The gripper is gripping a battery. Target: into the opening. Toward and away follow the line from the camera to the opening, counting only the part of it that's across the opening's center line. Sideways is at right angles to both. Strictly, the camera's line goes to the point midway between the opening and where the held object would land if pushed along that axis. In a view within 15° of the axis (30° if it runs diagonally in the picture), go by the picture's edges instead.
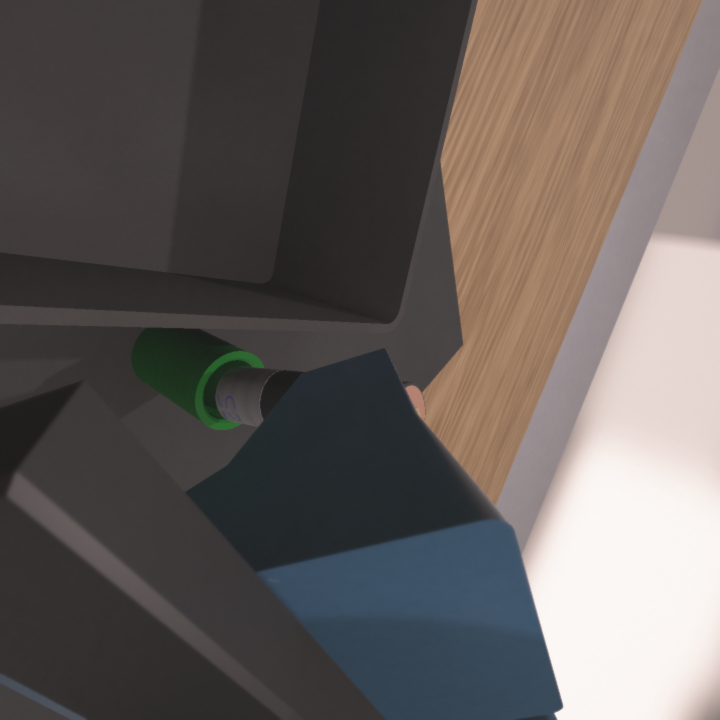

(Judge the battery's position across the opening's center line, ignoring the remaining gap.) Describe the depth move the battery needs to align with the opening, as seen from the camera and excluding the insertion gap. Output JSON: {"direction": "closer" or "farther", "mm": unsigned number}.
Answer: {"direction": "farther", "mm": 1.1}
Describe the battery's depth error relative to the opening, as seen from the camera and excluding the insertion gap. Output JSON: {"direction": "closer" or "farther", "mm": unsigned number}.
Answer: {"direction": "closer", "mm": 1.1}
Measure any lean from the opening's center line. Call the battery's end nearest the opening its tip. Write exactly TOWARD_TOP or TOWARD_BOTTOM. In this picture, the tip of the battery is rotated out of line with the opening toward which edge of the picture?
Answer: TOWARD_BOTTOM
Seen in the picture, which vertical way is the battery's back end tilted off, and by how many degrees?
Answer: Up, 14.0°
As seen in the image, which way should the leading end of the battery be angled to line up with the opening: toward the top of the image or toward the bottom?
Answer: top
